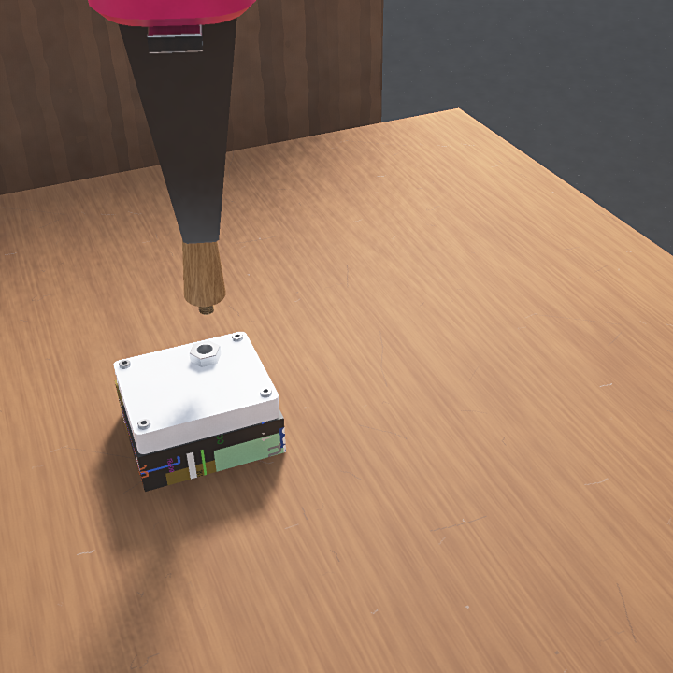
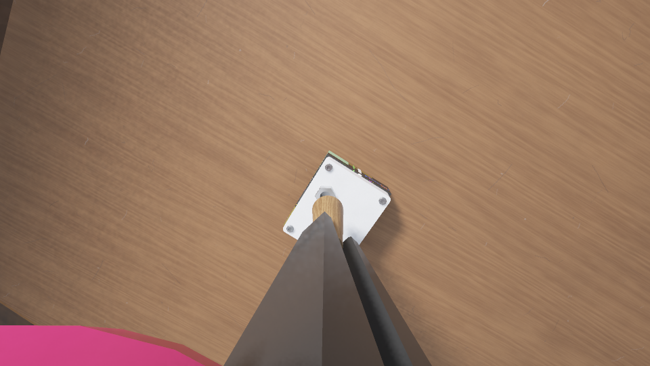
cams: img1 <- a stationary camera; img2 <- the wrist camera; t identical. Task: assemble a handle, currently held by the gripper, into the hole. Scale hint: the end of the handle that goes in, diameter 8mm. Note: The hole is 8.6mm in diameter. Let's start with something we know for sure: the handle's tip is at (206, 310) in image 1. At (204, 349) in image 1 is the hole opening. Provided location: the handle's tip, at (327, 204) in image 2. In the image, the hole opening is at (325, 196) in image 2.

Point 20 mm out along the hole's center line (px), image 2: (323, 204)
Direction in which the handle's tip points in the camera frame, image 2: [0.00, -0.27, 0.96]
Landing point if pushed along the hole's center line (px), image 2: (329, 194)
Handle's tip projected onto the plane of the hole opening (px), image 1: (211, 350)

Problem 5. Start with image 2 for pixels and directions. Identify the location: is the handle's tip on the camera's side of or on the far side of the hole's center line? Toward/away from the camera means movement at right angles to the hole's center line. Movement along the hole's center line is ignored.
Camera's side

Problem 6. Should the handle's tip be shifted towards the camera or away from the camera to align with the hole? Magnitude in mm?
Away, 2 mm
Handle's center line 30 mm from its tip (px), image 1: (201, 262)
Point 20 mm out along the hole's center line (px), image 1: (200, 318)

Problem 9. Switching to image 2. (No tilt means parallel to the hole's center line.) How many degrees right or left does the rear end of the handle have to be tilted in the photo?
5° left.

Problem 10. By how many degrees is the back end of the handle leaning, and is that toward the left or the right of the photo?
5°, toward the right.
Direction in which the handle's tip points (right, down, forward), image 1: [-0.02, 0.75, 0.66]
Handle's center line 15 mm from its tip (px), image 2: (327, 212)

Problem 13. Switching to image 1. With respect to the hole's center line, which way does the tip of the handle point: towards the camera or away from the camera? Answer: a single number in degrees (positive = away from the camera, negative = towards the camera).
5

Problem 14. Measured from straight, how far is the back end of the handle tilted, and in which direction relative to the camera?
5°, toward the camera

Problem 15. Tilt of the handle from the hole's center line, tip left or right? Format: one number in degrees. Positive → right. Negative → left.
-1
